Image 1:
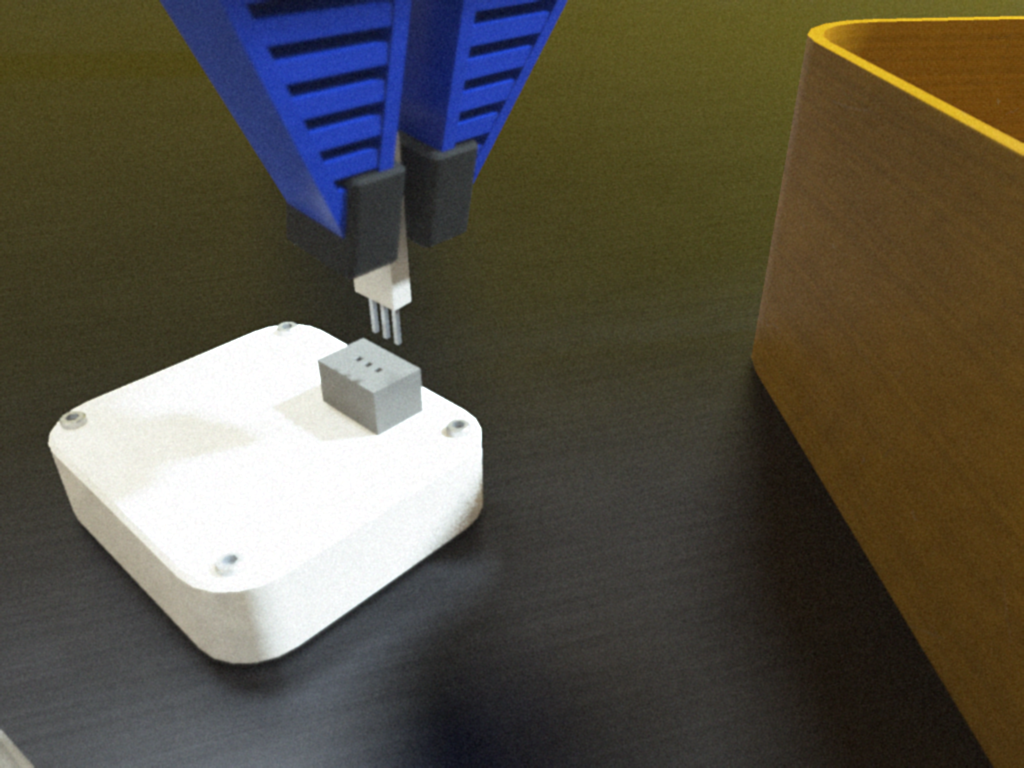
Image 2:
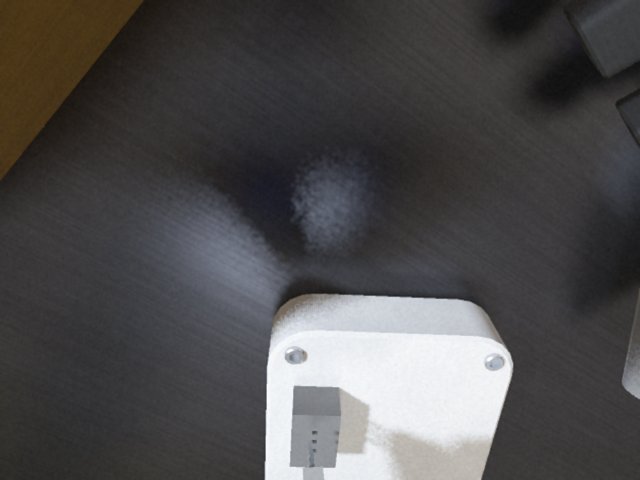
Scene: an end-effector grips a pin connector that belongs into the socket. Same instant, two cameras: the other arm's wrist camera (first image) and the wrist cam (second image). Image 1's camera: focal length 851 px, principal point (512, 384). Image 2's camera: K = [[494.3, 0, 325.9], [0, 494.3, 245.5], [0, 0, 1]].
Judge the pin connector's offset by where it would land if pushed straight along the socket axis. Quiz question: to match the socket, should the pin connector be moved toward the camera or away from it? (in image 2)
Away from it
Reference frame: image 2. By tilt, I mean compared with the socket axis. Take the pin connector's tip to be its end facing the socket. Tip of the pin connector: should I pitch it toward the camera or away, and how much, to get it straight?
Toward, 4°
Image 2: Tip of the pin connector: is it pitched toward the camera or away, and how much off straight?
Away, 4°
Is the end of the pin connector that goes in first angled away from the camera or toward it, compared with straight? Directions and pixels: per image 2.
away
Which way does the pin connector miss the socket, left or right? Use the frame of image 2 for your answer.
left
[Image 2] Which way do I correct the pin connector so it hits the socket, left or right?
right
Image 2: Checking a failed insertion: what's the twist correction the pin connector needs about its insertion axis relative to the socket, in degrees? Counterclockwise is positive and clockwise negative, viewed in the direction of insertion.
-4°
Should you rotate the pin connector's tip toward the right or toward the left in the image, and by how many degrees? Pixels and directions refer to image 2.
Toward the right, 3°
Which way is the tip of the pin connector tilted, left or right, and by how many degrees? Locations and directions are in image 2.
Left, 3 degrees
